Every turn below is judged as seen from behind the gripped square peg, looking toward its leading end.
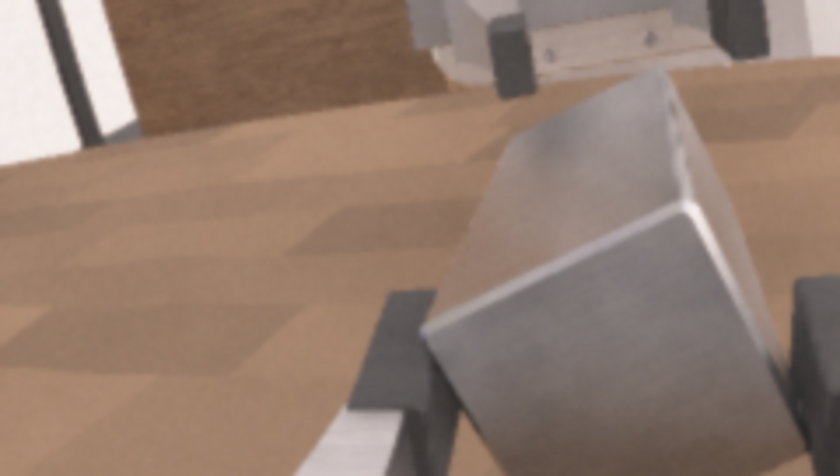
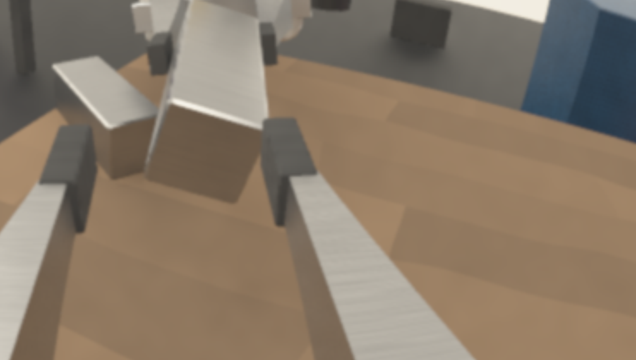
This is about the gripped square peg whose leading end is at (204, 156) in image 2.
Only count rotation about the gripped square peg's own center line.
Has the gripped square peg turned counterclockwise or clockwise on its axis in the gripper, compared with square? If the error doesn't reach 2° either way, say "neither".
counterclockwise

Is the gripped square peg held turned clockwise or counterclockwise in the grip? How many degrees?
counterclockwise, 24.6°

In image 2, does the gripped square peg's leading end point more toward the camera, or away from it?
toward
